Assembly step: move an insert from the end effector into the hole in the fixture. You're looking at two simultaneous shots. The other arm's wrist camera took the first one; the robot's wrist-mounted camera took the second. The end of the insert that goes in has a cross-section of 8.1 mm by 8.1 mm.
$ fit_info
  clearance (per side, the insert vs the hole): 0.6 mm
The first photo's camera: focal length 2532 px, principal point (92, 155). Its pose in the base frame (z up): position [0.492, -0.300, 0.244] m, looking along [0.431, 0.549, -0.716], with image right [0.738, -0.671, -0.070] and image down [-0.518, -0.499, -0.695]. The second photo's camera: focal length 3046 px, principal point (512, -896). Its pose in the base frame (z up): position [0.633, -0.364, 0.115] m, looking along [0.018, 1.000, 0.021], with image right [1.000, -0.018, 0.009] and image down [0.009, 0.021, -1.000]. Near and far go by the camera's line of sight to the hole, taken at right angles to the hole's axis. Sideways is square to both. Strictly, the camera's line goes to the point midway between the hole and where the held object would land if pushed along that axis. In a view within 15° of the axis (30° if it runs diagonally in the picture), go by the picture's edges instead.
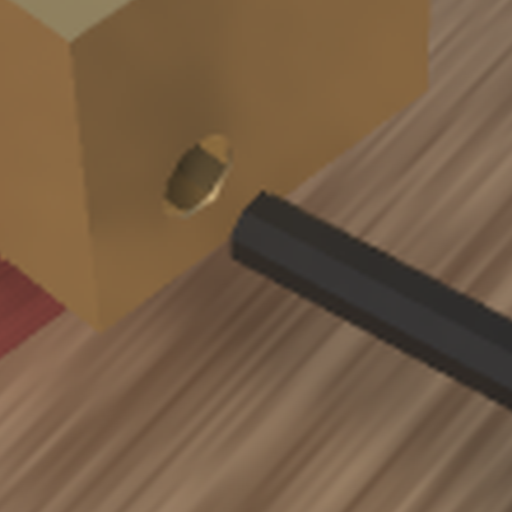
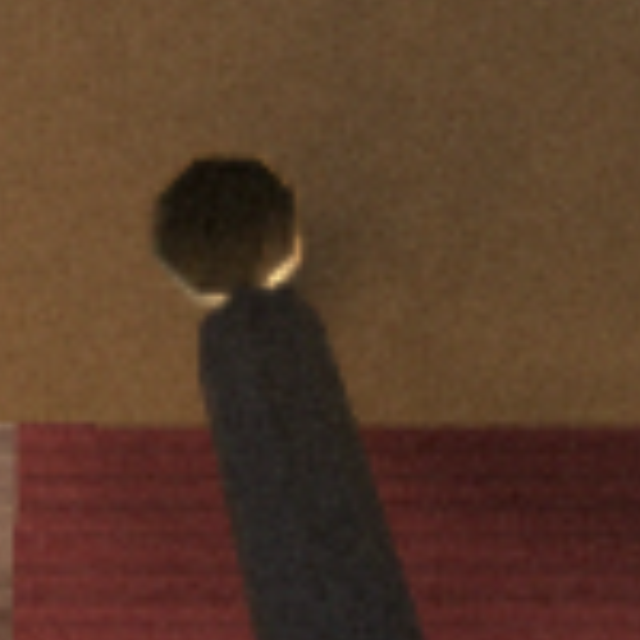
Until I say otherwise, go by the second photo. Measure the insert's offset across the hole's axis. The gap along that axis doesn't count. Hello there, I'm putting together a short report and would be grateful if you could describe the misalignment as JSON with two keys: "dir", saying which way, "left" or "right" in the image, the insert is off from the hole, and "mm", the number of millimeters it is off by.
{"dir": "right", "mm": 4}
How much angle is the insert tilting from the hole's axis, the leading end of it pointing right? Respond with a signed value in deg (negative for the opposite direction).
-10
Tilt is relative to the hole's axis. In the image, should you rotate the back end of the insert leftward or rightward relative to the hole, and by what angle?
Leftward, 10°
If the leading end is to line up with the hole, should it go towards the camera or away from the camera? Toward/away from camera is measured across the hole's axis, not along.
Towards
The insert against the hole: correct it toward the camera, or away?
toward the camera
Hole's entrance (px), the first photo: (198, 177)
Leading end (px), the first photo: (251, 225)
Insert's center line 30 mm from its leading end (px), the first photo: (485, 350)
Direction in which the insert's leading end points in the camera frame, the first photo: [-0.79, -0.43, 0.44]
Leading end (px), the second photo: (260, 345)
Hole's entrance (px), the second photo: (226, 227)
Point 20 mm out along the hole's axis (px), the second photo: (201, 341)
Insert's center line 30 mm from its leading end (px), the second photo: (319, 568)
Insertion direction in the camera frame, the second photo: [-0.02, 0.02, 1.00]
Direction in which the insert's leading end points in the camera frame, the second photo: [-0.19, -0.02, 0.98]
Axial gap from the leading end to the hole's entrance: 5 mm
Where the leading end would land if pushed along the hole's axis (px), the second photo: (265, 315)
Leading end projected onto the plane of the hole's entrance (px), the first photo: (217, 201)
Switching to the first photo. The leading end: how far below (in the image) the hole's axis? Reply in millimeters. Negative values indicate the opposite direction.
1
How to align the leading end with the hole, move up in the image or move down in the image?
Up
